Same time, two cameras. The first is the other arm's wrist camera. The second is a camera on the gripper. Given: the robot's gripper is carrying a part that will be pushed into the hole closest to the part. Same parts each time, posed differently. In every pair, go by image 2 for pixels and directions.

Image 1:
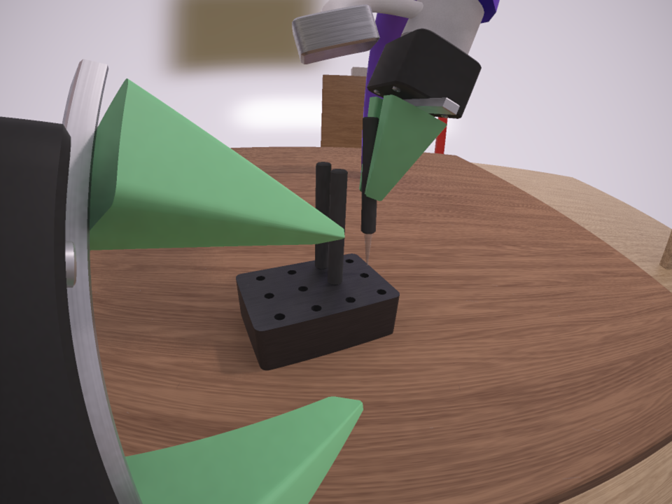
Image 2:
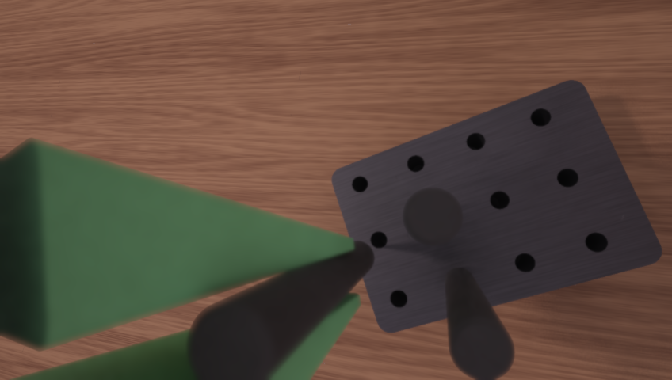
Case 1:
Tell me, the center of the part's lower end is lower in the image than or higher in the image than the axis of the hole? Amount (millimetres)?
Lower, 3.0 mm
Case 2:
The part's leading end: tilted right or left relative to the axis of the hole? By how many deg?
Left, 2.0°
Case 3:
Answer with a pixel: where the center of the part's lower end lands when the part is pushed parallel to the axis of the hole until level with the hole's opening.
(373, 247)
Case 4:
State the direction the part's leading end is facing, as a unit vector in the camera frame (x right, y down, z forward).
[0.24, 0.05, 0.97]

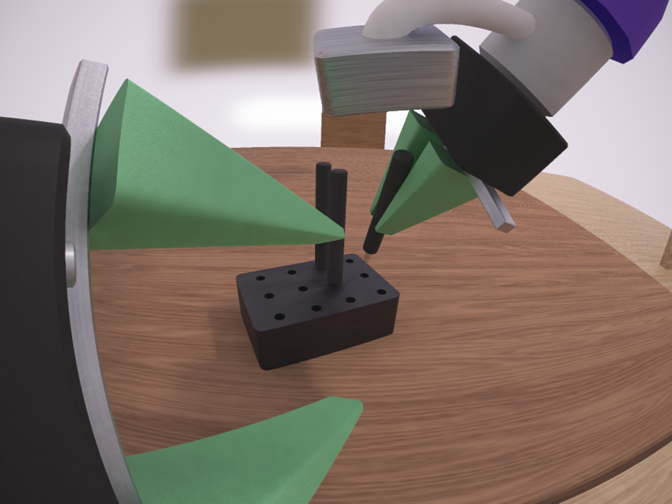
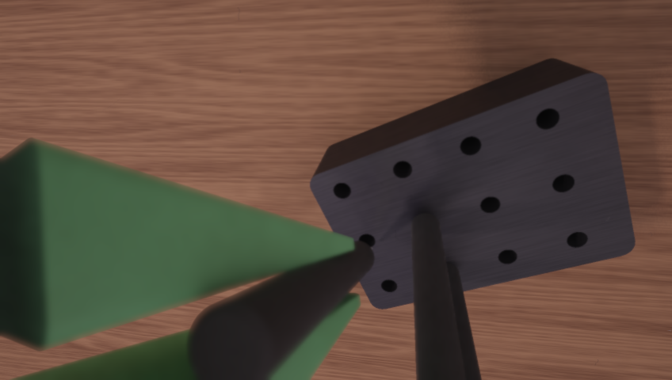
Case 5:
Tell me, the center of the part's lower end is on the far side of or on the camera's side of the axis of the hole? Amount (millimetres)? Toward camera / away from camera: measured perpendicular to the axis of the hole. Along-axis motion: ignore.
Camera's side, 0.5 mm
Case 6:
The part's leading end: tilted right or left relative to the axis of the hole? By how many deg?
Right, 7.9°
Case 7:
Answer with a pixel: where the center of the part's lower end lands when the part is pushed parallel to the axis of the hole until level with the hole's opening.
(371, 240)
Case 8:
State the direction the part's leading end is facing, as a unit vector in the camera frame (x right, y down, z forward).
[0.24, 0.05, 0.97]

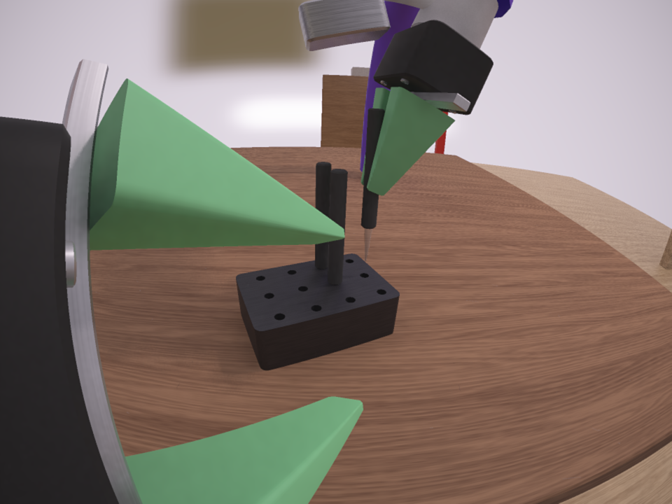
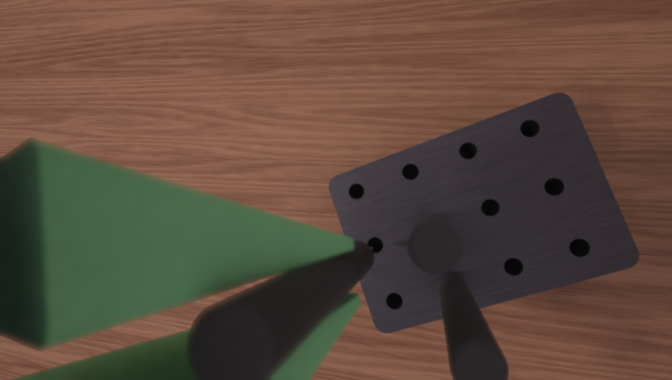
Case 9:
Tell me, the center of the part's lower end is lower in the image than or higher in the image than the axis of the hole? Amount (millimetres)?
0.0 mm
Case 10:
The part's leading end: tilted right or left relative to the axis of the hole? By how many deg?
0.0°
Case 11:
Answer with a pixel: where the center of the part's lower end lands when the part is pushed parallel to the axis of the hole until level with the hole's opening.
(375, 245)
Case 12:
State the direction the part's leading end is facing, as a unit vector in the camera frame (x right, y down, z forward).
[0.24, 0.05, 0.97]

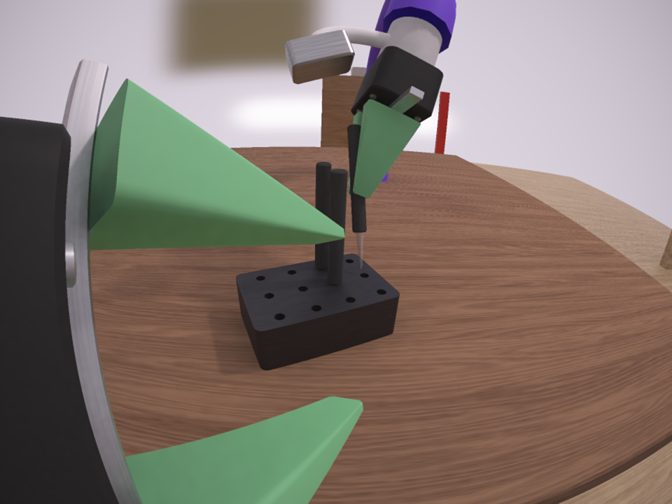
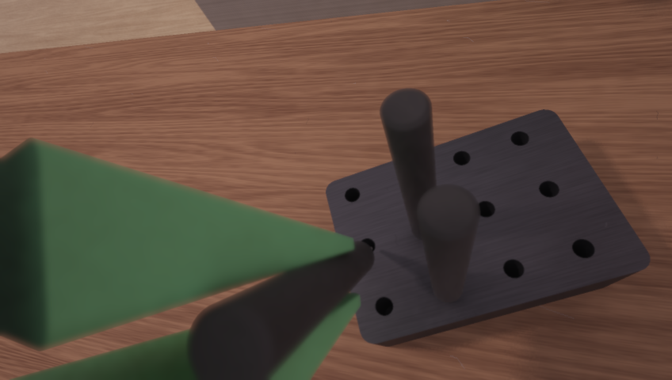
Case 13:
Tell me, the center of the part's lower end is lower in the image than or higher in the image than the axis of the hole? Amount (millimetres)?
Lower, 2.3 mm
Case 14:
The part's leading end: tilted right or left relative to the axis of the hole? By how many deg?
Left, 0.3°
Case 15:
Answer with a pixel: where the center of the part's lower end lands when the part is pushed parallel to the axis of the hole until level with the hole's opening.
(372, 251)
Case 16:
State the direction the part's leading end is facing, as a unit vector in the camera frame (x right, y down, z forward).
[0.24, 0.05, 0.97]
